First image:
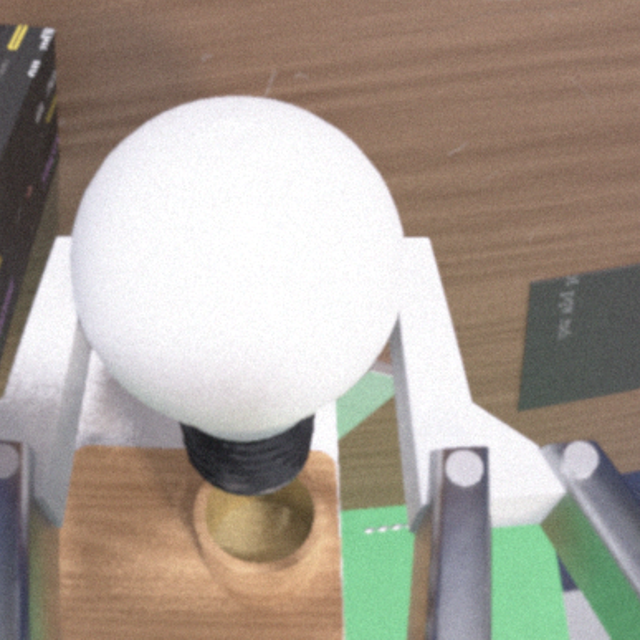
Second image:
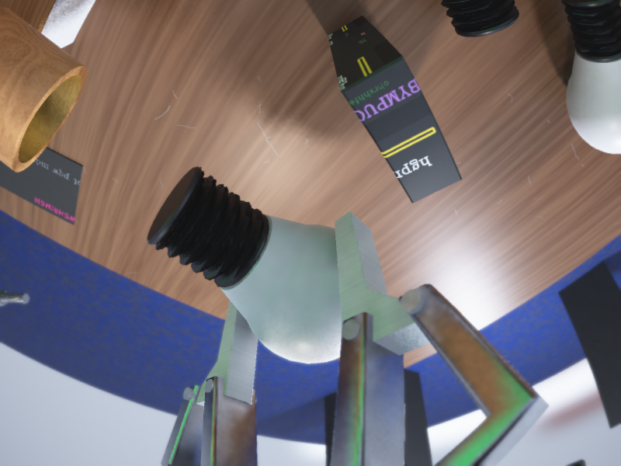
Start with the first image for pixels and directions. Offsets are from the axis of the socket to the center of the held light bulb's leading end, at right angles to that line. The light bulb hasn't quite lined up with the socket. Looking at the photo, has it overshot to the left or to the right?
It has overshot to the left.
